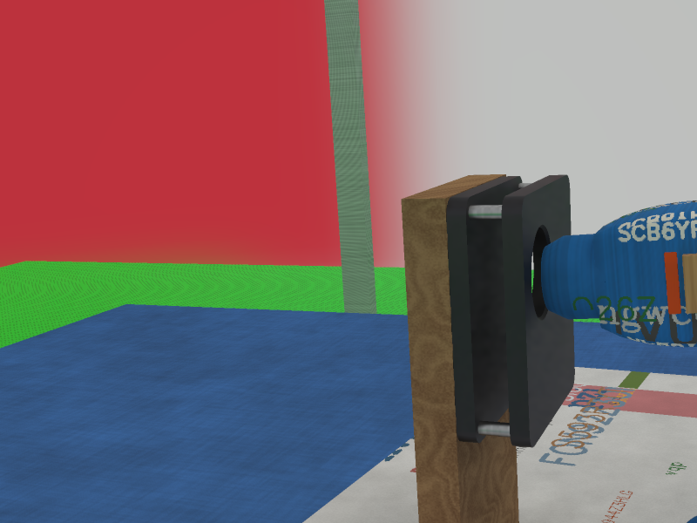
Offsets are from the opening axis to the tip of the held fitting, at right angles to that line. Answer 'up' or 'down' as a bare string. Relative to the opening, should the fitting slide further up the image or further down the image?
up
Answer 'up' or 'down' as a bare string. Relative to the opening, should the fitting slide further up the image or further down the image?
up
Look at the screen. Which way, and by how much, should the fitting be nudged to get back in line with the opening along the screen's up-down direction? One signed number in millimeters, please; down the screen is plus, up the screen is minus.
-2.0 mm
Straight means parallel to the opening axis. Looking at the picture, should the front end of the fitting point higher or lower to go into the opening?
higher
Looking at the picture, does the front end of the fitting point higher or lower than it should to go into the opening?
lower
